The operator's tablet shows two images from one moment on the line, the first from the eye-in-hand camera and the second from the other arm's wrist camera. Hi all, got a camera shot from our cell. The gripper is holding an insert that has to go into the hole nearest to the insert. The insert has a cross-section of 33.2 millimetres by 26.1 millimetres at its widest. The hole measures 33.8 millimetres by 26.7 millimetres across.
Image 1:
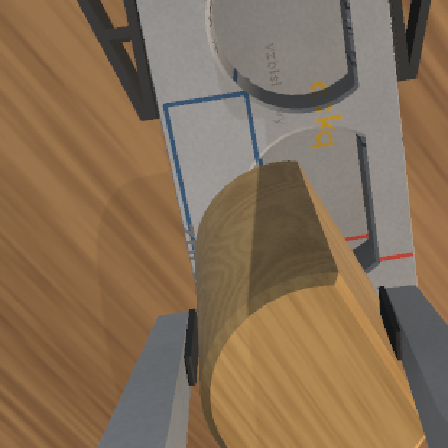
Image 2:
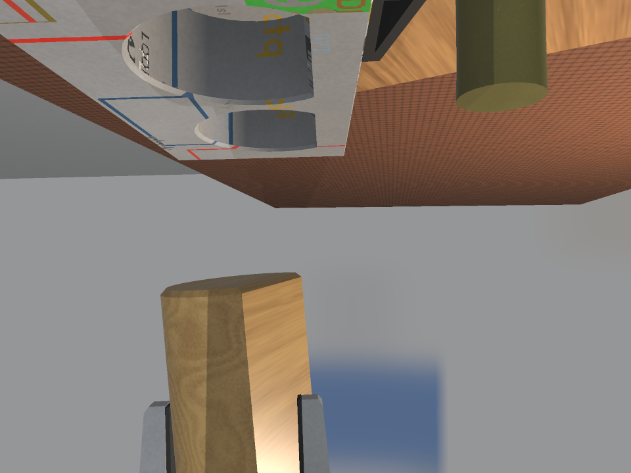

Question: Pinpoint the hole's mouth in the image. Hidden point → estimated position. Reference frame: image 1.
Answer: [323, 208]
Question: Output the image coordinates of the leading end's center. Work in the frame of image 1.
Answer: [289, 250]
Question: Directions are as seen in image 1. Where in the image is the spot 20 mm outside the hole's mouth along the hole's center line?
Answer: [330, 239]
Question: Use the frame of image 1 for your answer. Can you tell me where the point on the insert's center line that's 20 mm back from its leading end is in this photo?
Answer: [302, 298]
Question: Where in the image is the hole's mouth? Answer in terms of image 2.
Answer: [271, 133]
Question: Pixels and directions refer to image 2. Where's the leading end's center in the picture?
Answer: [237, 280]
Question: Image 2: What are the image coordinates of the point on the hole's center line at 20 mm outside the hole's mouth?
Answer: [273, 218]
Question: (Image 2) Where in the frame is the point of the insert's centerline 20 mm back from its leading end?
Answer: [245, 369]
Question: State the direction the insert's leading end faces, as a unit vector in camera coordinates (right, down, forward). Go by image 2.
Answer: [-0.09, -1.00, 0.00]
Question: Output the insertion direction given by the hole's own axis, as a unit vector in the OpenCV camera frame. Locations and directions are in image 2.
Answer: [-0.02, -1.00, 0.06]
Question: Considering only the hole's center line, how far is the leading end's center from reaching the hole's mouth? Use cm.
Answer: 3.42 cm
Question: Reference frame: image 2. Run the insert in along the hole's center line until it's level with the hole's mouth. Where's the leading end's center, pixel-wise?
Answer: [235, 130]
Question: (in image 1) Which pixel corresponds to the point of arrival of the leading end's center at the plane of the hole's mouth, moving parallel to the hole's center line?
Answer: [283, 196]
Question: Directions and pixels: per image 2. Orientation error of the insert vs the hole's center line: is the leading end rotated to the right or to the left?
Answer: left
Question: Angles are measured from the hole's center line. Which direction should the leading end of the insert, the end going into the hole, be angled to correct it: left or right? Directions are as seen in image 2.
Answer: right
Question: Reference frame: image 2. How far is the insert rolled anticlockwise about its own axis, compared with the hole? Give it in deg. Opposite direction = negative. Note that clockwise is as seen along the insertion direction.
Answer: 22
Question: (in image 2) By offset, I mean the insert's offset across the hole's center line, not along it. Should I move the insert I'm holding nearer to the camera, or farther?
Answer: I should move it farther.
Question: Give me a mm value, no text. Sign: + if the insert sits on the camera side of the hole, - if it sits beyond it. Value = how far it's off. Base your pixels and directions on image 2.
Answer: 2.8
